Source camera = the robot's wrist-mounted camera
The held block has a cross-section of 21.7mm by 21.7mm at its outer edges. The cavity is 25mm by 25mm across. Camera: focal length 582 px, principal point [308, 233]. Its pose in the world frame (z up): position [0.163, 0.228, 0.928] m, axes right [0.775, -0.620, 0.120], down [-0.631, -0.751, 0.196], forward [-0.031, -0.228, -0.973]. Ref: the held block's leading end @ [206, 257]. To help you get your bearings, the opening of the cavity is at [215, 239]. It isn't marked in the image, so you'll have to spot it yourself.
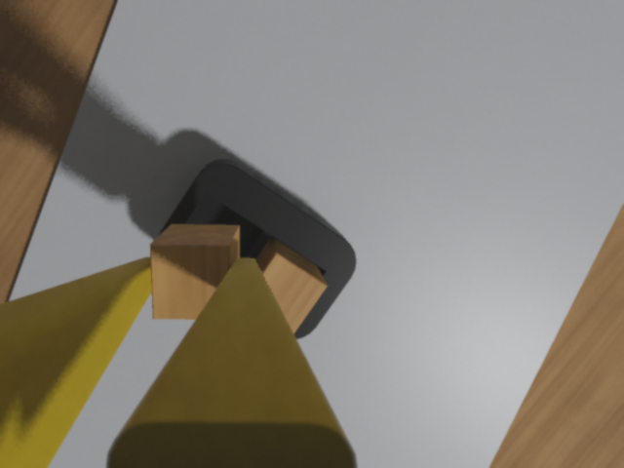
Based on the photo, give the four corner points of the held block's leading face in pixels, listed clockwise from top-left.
[173, 225], [238, 226], [238, 288], [175, 287]

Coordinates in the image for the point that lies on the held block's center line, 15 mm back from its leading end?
[198, 269]

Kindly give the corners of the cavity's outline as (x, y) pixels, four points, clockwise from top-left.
[205, 192], [263, 230], [225, 285], [167, 249]

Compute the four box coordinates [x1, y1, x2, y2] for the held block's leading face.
[173, 225, 238, 288]

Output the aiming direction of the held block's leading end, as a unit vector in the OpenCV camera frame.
[-0.02, -0.21, 0.98]

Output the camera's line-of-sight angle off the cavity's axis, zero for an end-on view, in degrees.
12

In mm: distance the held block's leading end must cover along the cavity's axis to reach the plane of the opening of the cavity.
Can't tell exactly when looking along the axis: probably 20 to 43 mm. A look from the side would help.

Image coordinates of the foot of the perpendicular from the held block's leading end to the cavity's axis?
[213, 254]

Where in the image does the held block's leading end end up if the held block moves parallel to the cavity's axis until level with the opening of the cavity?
[209, 241]

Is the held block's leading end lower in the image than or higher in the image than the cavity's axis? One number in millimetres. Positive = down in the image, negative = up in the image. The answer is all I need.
+0.7

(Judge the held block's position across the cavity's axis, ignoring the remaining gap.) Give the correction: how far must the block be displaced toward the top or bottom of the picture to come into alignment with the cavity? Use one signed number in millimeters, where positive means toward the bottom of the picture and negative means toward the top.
-0.7 mm

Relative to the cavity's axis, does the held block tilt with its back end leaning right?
no

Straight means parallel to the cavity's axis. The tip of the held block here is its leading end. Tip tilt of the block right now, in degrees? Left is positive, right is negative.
-6°

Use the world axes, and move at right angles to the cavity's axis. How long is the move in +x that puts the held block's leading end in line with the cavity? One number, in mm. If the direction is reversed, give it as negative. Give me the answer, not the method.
+2.2

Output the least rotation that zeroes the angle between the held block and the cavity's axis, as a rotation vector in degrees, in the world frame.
[3, 5, 0]

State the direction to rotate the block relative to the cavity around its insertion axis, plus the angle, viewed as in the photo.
clockwise, 34°

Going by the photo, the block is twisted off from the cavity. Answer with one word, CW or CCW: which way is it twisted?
CCW

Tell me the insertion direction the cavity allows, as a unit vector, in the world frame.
[0.00, 0.00, -1.00]
